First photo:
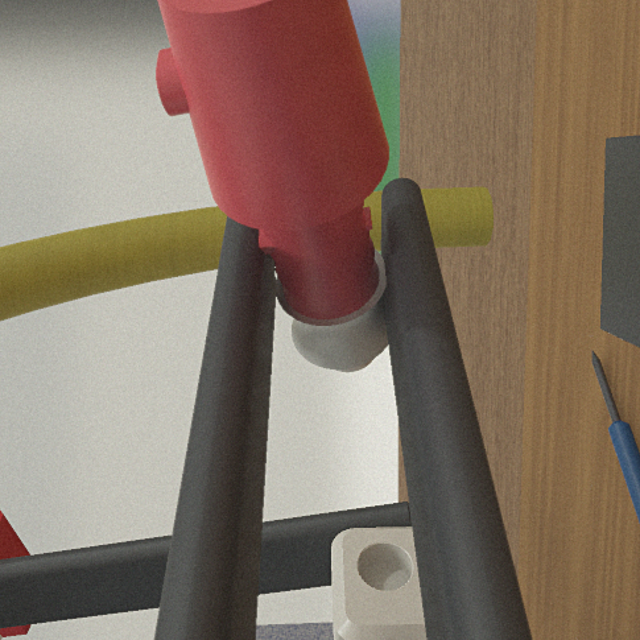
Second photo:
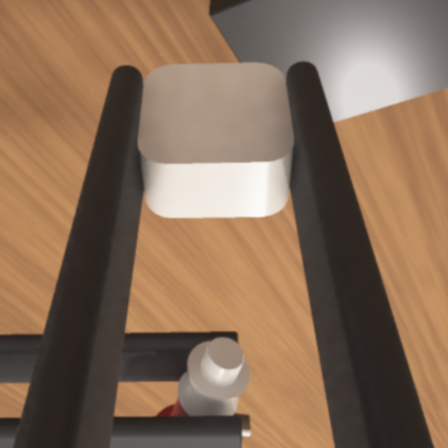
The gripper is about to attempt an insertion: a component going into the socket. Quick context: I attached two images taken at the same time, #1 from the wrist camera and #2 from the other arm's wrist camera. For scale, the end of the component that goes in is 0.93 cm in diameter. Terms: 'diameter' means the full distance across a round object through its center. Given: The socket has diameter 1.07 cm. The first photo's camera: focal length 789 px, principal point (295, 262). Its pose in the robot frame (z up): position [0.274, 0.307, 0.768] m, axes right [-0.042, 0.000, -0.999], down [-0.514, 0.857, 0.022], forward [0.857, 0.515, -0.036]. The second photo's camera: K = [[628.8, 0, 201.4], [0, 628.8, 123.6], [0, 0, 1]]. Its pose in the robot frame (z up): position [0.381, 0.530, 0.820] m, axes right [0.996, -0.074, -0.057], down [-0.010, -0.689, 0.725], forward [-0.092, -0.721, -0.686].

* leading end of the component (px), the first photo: (349, 348)
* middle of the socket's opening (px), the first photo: (385, 565)
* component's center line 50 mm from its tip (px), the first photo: (279, 95)
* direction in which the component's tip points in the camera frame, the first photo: [0.21, 0.64, 0.74]
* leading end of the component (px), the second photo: (226, 353)
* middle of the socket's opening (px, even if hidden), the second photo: (226, 180)
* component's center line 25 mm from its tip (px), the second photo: (200, 410)
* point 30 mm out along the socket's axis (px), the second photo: (227, 270)
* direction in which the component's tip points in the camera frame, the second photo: [0.24, -0.80, -0.55]
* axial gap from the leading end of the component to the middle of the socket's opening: 55.8 mm
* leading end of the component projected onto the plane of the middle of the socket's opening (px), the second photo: (225, 205)
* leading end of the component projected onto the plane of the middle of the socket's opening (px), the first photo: (353, 568)
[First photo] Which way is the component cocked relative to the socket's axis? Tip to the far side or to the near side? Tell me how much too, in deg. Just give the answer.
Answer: far side, 16°
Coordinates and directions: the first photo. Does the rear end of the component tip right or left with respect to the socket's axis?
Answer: left
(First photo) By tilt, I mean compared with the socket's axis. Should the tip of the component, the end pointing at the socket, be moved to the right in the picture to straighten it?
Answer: No
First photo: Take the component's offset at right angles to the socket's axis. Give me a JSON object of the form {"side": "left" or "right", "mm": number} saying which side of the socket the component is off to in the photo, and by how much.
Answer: {"side": "left", "mm": 6.1}
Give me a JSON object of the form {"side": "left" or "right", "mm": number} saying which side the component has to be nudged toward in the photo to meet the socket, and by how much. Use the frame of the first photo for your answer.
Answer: {"side": "right", "mm": 6.1}
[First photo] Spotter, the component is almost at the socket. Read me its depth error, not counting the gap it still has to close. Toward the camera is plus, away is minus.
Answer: +0.8 mm
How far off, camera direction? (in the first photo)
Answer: 0.8 mm too close to the camera.
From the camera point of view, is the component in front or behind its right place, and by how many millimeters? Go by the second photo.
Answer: In front, 6.2 mm
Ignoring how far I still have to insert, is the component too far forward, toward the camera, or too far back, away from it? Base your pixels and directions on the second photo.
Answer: It's too far forward.
